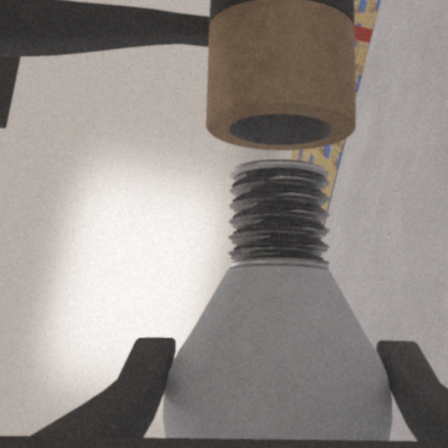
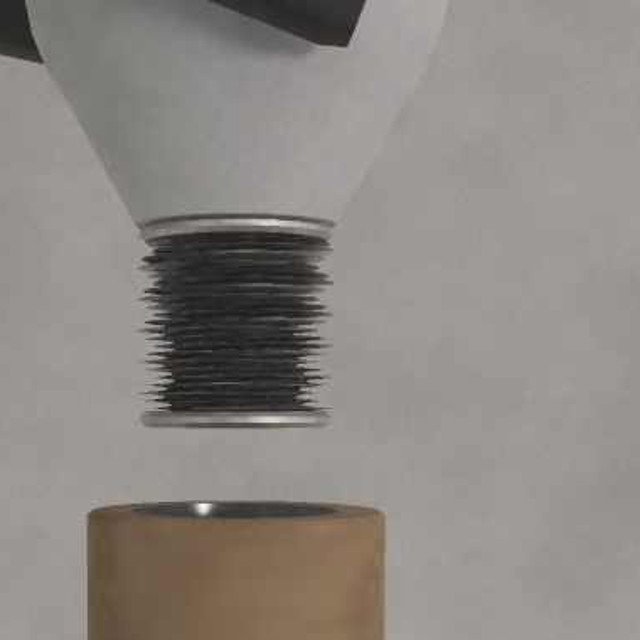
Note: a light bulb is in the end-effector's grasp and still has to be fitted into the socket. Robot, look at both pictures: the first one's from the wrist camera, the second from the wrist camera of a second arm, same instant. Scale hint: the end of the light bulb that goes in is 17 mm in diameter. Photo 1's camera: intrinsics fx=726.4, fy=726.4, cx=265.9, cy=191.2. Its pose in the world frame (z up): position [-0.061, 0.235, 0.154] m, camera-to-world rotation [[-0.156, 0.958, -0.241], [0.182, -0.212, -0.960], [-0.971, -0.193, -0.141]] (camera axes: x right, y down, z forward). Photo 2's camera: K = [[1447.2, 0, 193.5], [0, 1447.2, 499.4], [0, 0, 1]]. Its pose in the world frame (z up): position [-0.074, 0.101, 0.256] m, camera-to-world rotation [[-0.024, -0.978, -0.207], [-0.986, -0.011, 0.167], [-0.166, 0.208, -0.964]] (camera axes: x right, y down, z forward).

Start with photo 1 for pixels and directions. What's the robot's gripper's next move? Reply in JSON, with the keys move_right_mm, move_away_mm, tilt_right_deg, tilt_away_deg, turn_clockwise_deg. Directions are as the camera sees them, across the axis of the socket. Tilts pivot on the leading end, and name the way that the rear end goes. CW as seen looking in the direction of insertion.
{"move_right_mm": 0.1, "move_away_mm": 0.0, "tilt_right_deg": 0, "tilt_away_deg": 0, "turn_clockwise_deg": 0}
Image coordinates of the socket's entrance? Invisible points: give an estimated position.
x=280, y=130
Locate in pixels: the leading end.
x=279, y=171
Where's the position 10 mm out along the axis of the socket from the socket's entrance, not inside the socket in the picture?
x=280, y=187
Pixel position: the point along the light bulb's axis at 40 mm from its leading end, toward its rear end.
x=277, y=419
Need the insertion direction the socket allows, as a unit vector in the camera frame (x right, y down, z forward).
[0.01, -0.98, 0.22]
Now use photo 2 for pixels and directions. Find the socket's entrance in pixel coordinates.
x=235, y=510
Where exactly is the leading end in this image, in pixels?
x=235, y=426
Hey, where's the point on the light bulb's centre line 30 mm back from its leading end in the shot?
x=235, y=69
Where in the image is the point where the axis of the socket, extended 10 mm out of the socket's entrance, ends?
x=235, y=393
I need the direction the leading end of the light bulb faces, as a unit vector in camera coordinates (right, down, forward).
[0.00, 1.00, 0.07]
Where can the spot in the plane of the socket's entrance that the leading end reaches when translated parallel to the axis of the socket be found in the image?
x=235, y=510
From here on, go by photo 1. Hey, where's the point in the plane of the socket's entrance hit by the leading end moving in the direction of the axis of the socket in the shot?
x=280, y=130
